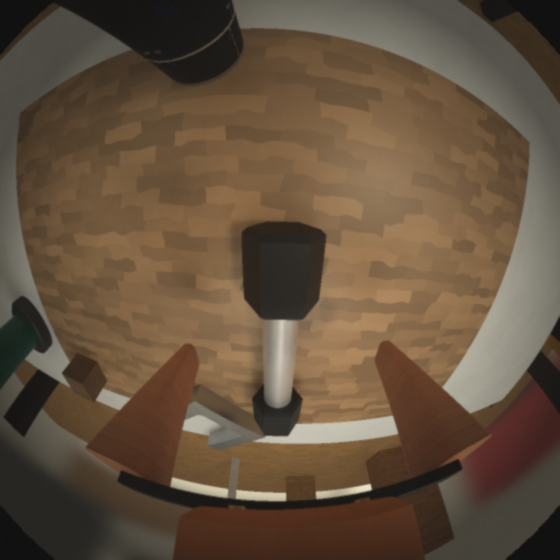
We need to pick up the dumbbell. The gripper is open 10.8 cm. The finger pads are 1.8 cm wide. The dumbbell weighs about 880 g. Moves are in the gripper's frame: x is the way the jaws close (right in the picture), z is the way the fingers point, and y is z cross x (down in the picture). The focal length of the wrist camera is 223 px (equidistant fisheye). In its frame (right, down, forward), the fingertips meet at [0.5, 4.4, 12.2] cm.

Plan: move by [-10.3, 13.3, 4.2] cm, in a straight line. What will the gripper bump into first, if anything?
The dumbbell

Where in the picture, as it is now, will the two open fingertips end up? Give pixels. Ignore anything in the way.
[155, 399] and [240, 410]

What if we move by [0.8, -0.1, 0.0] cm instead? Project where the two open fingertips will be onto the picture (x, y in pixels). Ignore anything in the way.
[208, 353] and [388, 348]

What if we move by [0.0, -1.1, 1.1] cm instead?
[198, 328] and [375, 326]

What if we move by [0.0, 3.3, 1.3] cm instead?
[212, 374] and [359, 372]

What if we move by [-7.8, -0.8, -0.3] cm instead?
[96, 335] and [245, 350]
